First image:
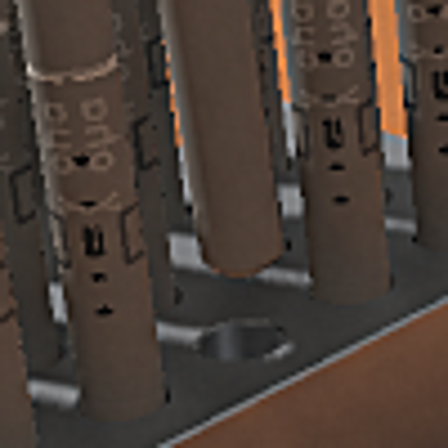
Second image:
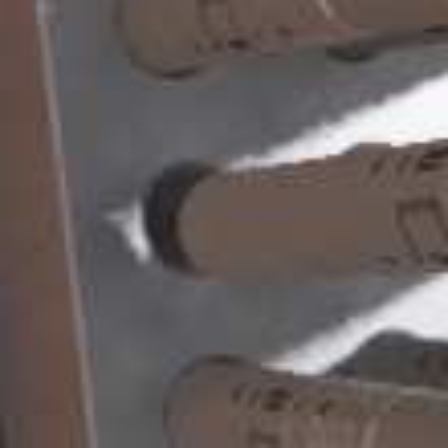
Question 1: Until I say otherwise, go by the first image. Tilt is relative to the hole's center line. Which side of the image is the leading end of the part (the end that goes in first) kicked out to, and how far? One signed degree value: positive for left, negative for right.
-2°

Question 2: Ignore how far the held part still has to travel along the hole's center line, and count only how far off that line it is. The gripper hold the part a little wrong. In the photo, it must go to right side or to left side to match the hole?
Left side
